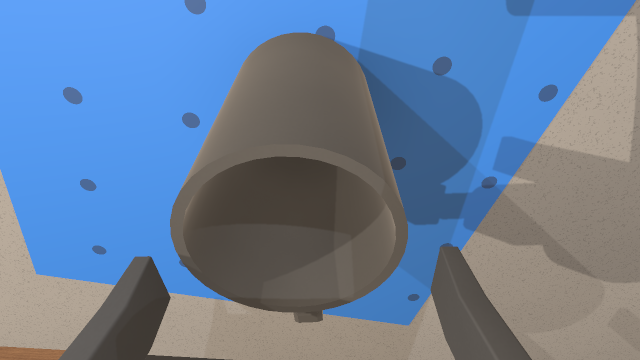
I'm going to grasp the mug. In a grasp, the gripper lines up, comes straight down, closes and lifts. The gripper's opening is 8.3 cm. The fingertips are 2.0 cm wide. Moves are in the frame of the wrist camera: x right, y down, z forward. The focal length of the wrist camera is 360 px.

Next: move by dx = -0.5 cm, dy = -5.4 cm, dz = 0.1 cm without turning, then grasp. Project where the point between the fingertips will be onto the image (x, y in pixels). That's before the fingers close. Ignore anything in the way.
[280, 96]

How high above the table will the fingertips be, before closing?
7.0 cm

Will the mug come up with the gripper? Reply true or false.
false
